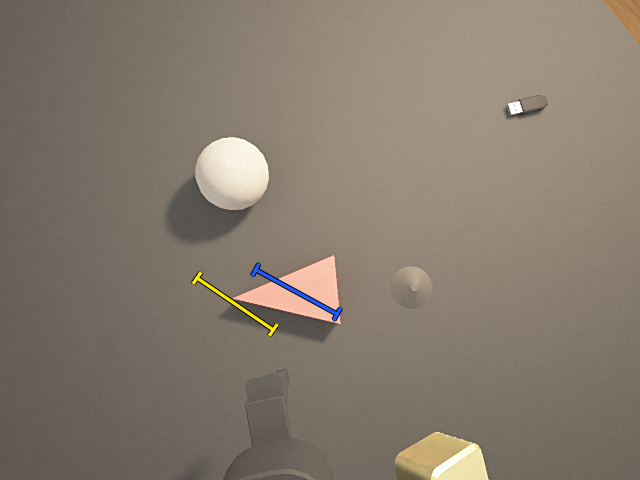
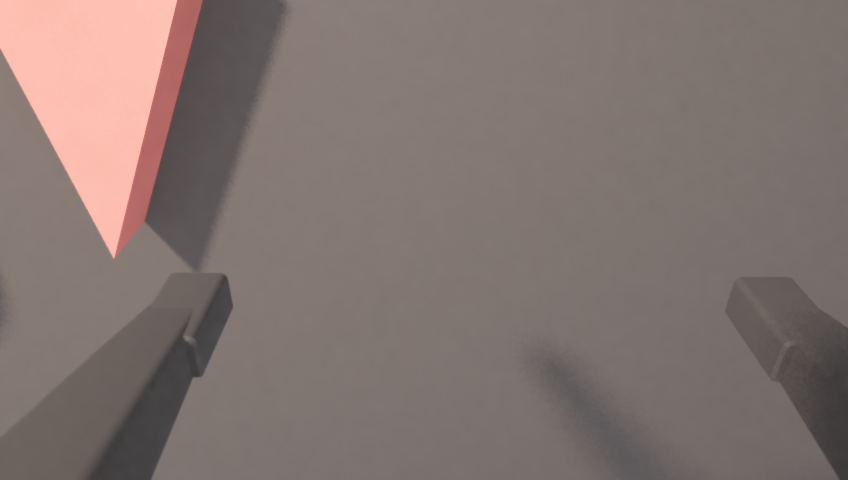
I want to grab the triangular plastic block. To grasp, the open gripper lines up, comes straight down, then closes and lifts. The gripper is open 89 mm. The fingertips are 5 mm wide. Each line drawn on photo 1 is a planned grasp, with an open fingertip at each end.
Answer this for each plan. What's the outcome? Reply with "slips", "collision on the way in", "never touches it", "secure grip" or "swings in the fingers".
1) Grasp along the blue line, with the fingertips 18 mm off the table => collision on the way in
